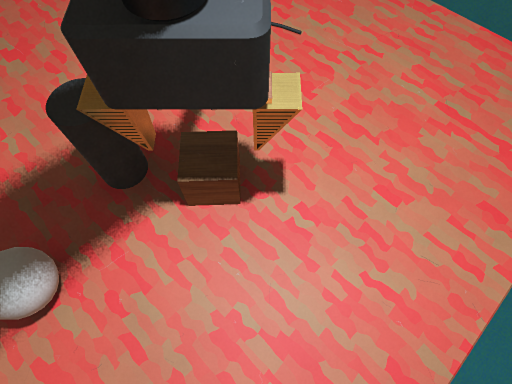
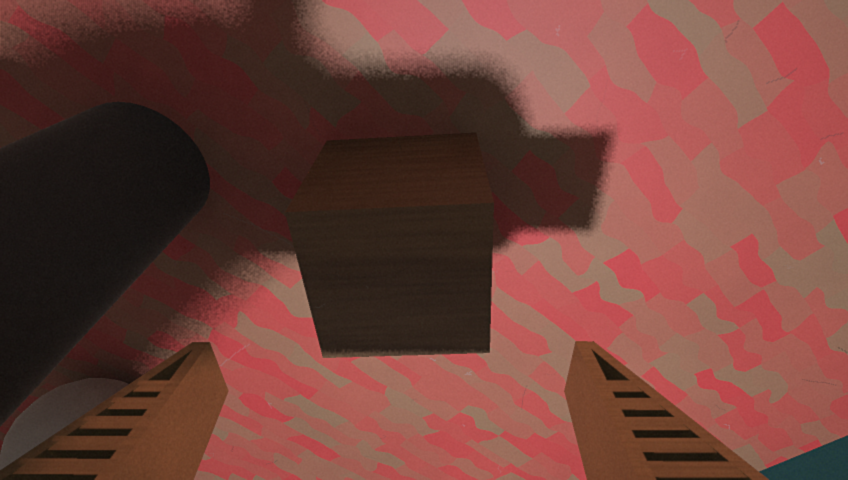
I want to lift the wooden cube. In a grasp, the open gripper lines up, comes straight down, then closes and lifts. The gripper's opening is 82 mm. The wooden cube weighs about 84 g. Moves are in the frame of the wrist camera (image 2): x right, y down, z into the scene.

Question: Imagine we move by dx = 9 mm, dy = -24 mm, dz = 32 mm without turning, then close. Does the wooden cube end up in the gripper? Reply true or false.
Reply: true

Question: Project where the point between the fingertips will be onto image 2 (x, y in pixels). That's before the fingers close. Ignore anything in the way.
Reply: [430, 257]
